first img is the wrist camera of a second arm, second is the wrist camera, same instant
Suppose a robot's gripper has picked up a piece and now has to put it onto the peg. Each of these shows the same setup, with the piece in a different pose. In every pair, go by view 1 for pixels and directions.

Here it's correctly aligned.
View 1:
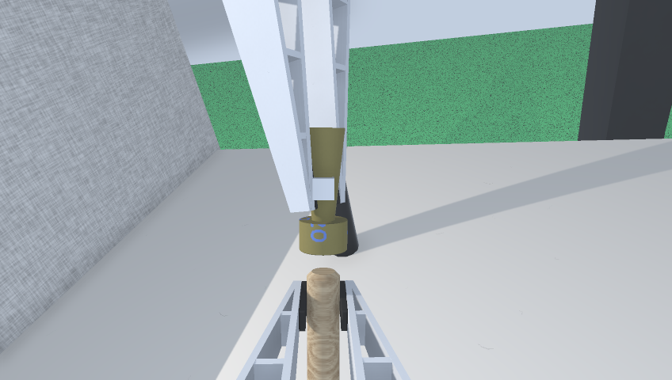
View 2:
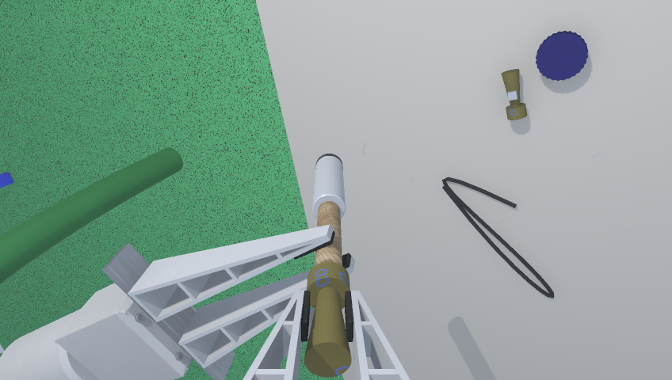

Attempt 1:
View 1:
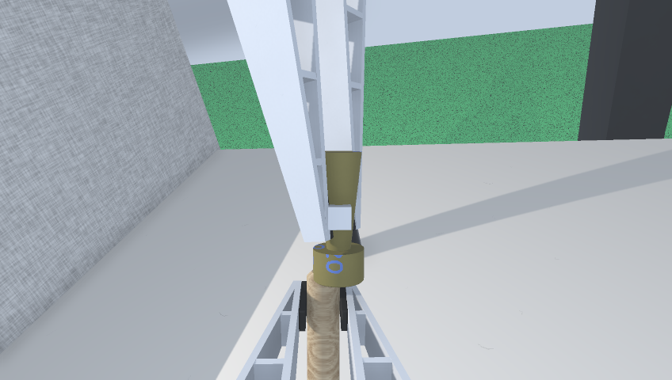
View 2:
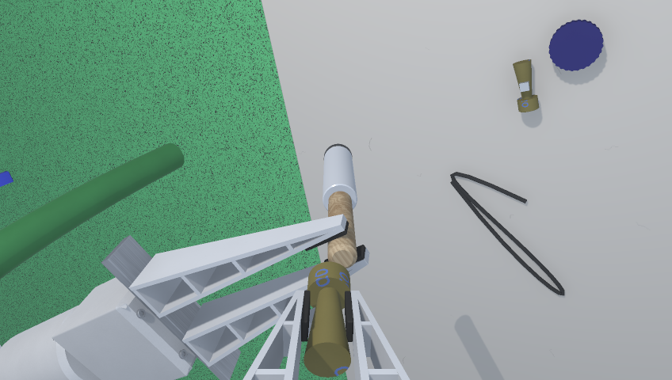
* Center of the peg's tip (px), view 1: (323, 271)
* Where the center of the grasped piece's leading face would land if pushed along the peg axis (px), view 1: (338, 279)
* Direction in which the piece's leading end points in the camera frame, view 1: [0.00, 0.99, 0.13]

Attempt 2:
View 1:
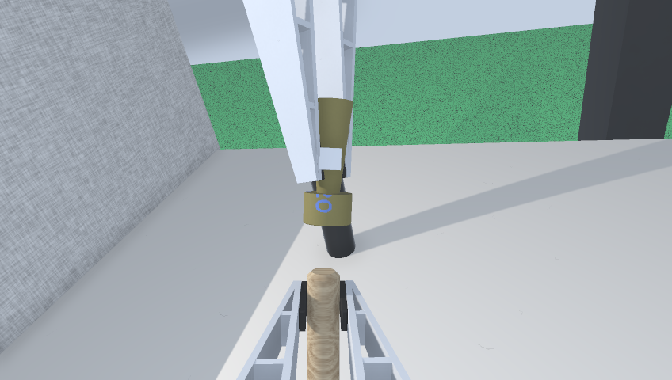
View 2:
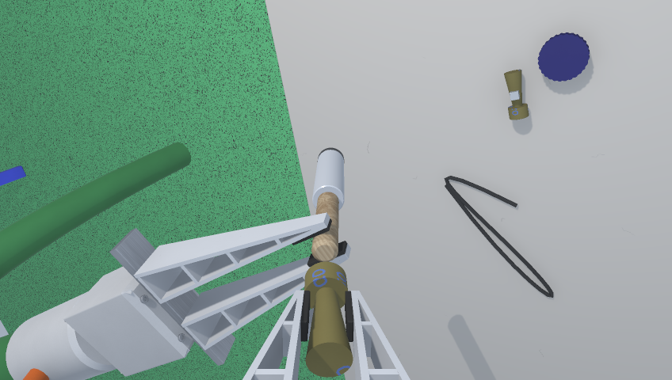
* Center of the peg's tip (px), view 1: (323, 271)
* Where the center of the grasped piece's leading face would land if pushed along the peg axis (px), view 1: (327, 270)
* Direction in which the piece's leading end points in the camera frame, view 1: [-0.04, 1.00, 0.07]
